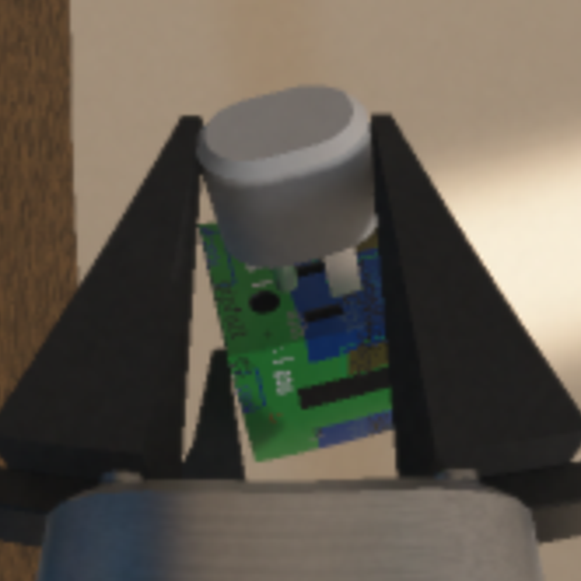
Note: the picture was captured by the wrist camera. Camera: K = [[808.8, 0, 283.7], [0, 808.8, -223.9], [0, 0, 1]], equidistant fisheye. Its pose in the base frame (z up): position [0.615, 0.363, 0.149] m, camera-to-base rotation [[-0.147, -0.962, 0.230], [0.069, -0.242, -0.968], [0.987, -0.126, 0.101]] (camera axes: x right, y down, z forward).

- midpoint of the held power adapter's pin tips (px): (314, 278)
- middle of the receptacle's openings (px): (291, 296)
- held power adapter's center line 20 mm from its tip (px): (300, 216)
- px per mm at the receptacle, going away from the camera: 3.6
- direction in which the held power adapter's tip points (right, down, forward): [0.16, 0.95, 0.26]
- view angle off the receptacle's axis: 36°
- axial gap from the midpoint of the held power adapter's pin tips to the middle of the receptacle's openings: 3.5 mm
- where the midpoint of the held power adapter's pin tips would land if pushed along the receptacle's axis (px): (315, 287)
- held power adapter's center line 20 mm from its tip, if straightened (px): (309, 218)
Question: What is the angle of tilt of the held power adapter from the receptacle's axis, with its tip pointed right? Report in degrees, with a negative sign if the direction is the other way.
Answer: +5
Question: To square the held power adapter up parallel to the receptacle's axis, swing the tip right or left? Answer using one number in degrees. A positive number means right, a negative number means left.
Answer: -5
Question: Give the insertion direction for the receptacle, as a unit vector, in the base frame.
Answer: [-0.86, -0.51, -0.02]
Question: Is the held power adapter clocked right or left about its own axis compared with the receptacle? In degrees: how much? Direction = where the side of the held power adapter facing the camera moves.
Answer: 0°
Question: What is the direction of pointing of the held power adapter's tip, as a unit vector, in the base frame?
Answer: [-0.88, -0.47, 0.06]
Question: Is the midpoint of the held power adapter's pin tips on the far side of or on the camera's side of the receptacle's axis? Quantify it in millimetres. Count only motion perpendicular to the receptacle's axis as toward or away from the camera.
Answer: 1.8 mm to the far side
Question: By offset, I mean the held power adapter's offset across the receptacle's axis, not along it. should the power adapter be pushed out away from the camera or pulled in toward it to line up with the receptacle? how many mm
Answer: pulled in toward the camera, 1.8 mm
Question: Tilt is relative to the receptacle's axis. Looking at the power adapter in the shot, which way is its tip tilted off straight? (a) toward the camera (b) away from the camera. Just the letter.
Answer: a
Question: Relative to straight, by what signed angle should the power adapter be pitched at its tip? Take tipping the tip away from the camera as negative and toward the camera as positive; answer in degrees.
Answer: -2°
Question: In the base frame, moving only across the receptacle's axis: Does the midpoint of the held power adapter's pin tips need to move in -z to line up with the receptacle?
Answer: yes
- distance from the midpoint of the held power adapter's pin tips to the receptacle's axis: 5.4 mm
